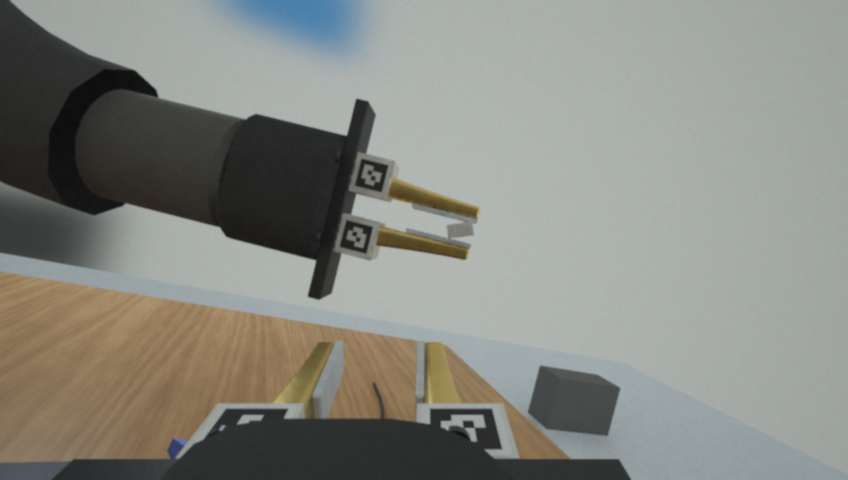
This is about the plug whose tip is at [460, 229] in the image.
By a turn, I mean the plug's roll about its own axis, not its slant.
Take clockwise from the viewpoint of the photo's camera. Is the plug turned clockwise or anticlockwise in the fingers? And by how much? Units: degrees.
22.0° anticlockwise
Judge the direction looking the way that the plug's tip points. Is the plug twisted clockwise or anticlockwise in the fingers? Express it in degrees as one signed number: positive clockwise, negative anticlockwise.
22.0
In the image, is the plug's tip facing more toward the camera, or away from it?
Toward
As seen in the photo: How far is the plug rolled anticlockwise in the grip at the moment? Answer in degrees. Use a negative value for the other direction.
22.0
